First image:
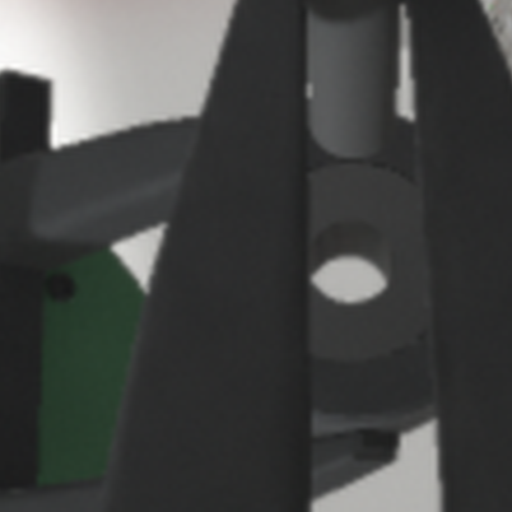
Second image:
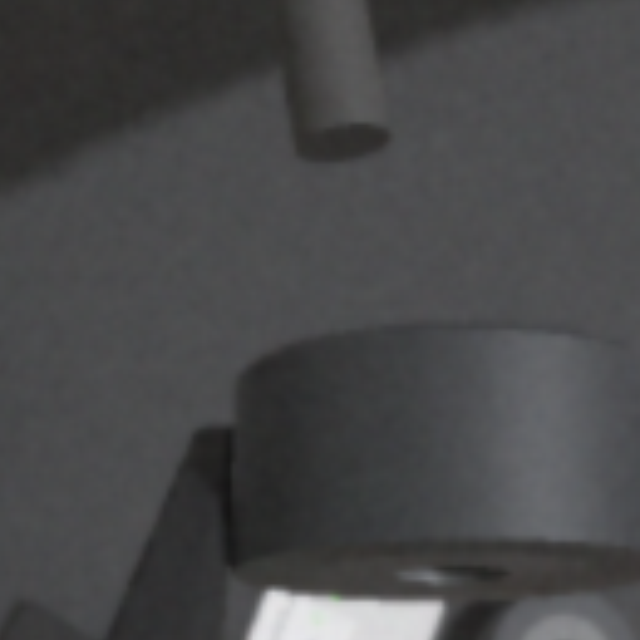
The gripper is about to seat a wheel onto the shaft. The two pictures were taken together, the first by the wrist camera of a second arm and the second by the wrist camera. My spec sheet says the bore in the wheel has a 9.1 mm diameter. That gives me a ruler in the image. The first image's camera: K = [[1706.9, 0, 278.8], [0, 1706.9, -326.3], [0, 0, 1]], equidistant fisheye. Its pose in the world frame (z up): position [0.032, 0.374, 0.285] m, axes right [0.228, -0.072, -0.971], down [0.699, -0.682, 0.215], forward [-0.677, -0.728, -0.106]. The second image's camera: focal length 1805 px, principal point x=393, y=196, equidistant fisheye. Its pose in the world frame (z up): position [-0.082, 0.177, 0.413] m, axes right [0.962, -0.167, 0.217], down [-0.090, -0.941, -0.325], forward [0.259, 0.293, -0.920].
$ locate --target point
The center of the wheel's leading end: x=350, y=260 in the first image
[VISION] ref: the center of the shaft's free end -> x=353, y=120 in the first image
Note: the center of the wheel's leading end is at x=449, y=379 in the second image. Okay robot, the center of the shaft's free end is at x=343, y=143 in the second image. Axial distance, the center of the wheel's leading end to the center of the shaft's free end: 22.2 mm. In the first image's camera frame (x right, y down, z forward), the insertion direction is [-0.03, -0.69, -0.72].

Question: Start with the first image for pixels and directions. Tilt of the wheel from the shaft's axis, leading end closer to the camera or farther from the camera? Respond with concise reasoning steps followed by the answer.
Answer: Leading end at x=350, y=260
10 mm back along its center line: x=348, y=282
If it were straight, that would be at x=350, y=296
The difference has a component of 13.4 px farther from the camera
At about 8.12 px/mm, that's 13.4 / 8.12 = 1.7 mm
Its tail end leans asin(1.7 / 10) = 10° that way, so its leading end points closer to the camera
So: closer
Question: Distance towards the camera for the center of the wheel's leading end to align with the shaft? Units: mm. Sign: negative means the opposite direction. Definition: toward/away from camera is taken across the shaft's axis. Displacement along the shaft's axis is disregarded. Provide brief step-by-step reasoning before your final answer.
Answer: The first image: leading end at x=350, y=260, shaft at x=353, y=120
The second image: leading end at x=449, y=379, shaft at x=343, y=143
Let g be the gap along the axis, d the offset away from the first image's camera, and s the offset to the right in the first image
s ≈ -0.1 mm
In the first image it looks 15.1 mm out along the axis: 0.48 g - 0.88 d = 15.1
In the second image it looks 20.6 mm out along the axis: 0.93 g + 0.37 s = 20.6
Solving: g = 22.2 mm, d = -5.1 mm
So: -5.1
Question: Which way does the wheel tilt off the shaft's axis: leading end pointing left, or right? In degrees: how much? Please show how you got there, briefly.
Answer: Leading end at x=350, y=260
10 mm back along its center line: x=348, y=282
If it were straight, that would be at x=350, y=296
The difference has a component of 1.4 px left
At about 9.01 px/mm, that's 1.4 / 9.01 = 0.2 mm
Its tail end leans asin(0.2 / 10) = 1° that way, so its leading end points right
So: 1° right
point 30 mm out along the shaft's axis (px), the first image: x=351, y=247
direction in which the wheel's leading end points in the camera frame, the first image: [-0.02, -0.56, -0.83]
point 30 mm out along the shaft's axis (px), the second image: x=404, y=482
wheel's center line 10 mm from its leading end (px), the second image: x=451, y=498
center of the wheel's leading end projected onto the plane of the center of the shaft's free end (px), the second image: x=401, y=132
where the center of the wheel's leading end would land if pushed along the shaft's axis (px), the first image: x=352, y=166
